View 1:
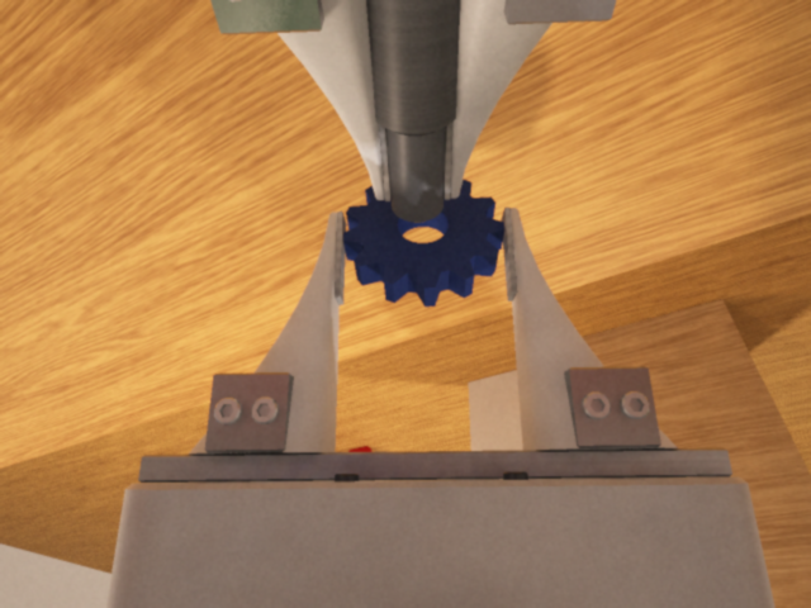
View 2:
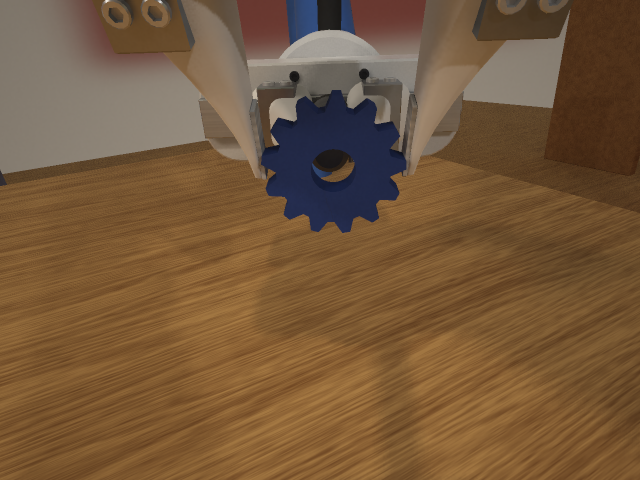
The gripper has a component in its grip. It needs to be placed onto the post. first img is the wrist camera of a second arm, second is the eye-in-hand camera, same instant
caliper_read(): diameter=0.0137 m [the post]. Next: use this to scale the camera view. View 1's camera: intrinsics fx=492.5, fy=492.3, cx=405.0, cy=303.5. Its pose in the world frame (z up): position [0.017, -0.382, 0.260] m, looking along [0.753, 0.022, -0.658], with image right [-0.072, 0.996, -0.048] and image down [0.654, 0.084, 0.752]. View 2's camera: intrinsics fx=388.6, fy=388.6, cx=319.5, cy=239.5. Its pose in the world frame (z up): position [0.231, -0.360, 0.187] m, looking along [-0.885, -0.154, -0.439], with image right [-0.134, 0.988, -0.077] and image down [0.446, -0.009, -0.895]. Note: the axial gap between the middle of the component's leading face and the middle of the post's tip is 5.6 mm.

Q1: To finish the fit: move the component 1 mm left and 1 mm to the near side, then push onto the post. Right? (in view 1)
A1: Not yet. Swing the component's tail end 2 degrees to the near side, pivoting on its leading end. Then make that move, and slide it straight on.

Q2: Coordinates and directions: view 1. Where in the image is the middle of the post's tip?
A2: (417, 210)

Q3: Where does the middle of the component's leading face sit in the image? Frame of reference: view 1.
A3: (422, 224)

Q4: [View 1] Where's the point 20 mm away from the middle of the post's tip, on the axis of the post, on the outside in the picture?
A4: (418, 261)

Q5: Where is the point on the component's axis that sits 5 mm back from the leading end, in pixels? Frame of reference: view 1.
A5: (423, 236)

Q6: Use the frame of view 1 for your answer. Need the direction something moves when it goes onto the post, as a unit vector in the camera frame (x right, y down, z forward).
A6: [-0.04, -0.62, -0.78]

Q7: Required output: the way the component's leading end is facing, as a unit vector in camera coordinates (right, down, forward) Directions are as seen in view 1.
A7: [-0.04, -0.59, -0.81]

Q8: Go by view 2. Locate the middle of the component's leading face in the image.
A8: (333, 162)

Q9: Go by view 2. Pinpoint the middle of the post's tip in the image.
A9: (329, 154)

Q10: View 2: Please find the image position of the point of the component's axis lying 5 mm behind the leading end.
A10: (333, 167)

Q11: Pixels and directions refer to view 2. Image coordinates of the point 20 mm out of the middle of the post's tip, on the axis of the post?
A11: (328, 175)

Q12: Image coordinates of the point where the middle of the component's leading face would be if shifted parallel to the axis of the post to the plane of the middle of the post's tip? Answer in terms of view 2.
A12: (333, 156)

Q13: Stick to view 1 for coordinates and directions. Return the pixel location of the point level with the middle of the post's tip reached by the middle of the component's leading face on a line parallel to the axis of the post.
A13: (422, 208)
